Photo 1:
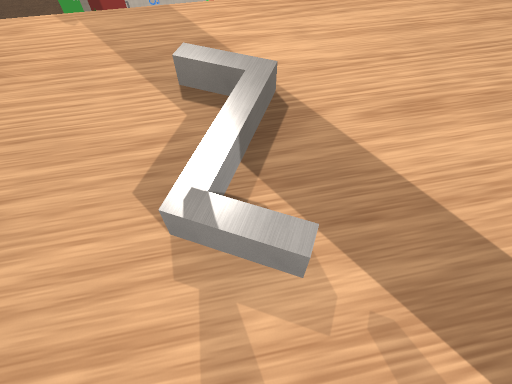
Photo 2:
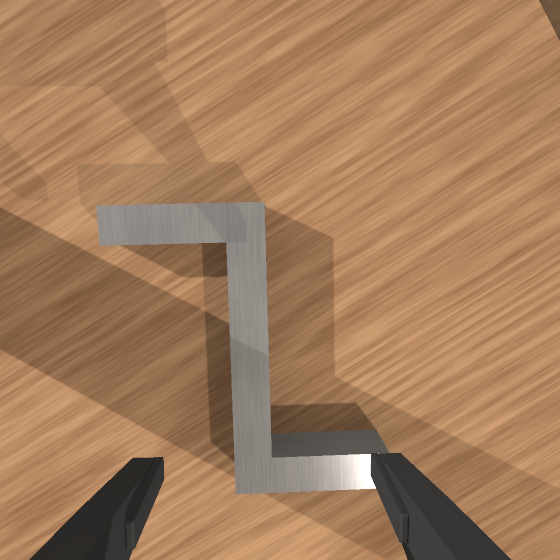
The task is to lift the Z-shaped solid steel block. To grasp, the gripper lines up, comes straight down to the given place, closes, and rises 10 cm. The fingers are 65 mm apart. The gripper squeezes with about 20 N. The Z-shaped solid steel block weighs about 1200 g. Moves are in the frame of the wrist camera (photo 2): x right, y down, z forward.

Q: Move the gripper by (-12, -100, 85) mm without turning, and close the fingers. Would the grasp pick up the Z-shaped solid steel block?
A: No

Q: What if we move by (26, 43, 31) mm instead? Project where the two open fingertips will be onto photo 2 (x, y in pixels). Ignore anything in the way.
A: (252, 544) and (419, 540)

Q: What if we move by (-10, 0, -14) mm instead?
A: (115, 488) and (346, 484)

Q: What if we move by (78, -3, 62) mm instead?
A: (370, 401) and (510, 399)
